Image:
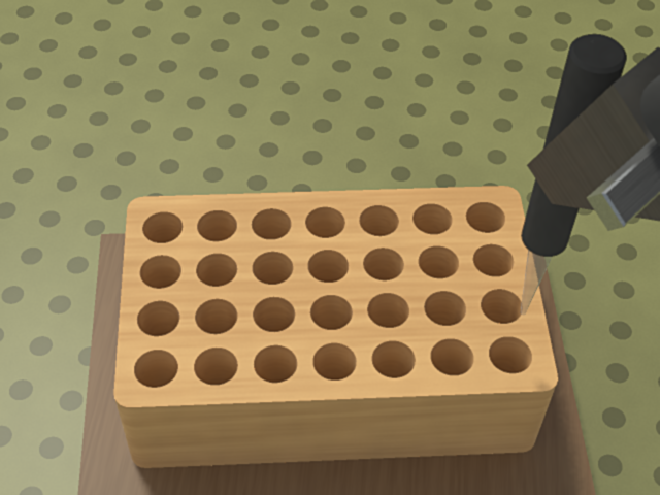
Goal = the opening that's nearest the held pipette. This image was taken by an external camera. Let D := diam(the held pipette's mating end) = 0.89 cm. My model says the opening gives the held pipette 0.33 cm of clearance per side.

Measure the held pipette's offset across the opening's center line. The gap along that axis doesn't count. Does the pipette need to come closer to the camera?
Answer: Yes.

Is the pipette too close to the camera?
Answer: No.
